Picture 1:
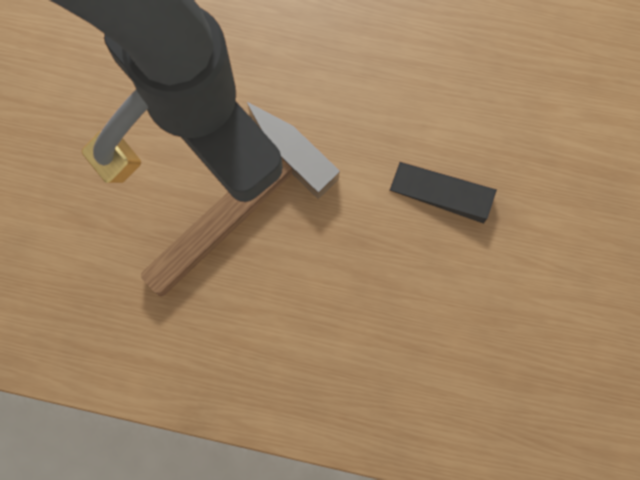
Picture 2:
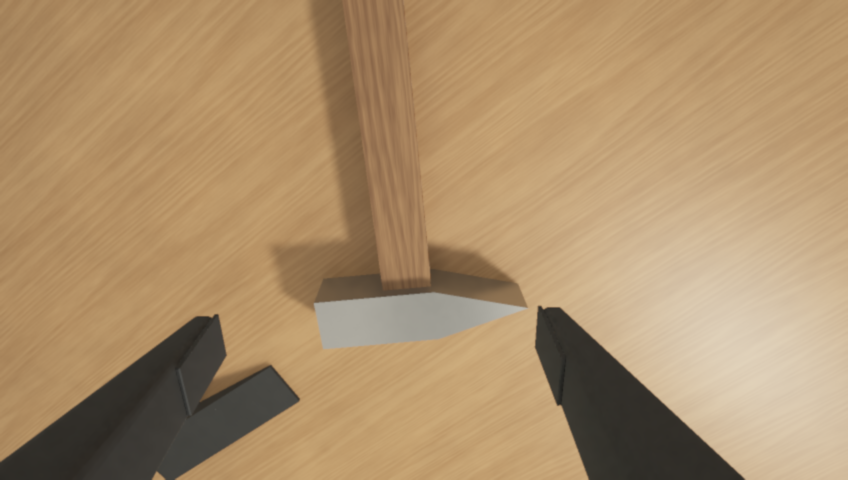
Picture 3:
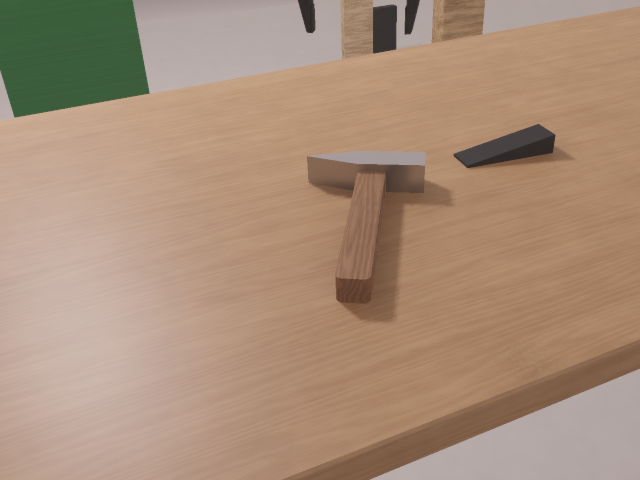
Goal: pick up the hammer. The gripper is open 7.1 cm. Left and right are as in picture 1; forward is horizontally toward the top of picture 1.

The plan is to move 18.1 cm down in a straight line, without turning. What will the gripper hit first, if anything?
The table
